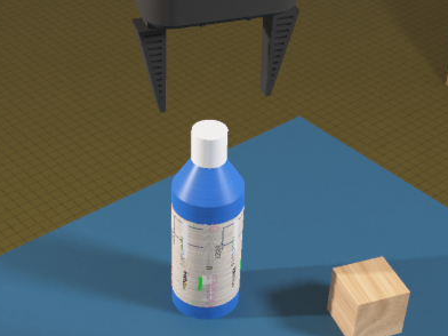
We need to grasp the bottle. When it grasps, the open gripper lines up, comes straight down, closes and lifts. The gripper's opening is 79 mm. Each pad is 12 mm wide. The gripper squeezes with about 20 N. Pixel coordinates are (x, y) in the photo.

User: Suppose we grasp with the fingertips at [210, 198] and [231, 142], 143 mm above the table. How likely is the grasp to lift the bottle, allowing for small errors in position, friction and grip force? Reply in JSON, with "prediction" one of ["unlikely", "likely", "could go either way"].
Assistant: {"prediction": "could go either way"}
